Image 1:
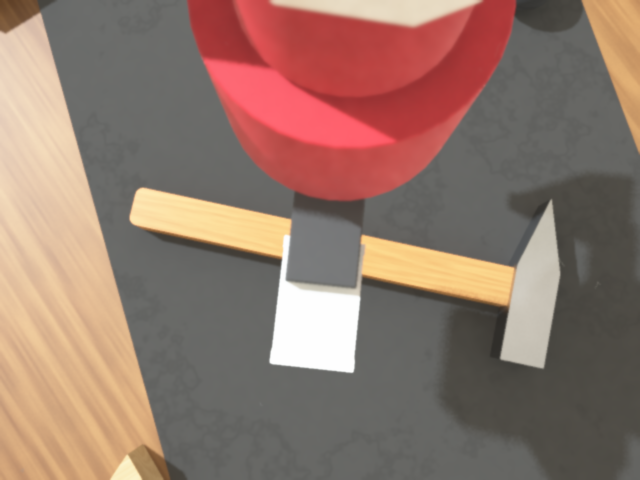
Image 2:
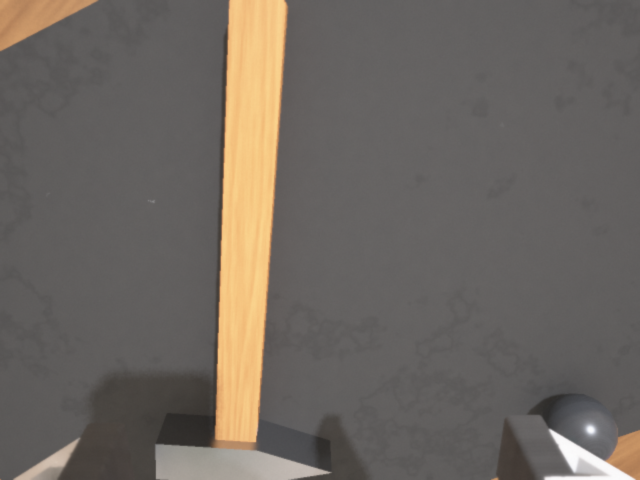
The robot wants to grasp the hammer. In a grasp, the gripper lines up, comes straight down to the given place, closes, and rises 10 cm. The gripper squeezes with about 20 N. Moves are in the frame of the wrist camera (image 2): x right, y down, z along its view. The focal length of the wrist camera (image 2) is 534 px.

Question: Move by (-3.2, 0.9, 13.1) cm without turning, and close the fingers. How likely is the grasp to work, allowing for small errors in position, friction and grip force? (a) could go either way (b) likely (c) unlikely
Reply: b

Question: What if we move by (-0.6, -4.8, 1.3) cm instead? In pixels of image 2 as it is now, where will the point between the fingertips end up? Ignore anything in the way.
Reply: (293, 245)

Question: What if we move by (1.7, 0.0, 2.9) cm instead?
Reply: (376, 409)

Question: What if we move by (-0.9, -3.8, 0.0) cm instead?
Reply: (279, 290)

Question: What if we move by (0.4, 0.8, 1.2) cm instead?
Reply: (332, 463)

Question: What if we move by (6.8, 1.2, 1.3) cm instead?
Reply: (578, 476)

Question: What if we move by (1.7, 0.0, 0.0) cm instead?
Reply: (388, 449)
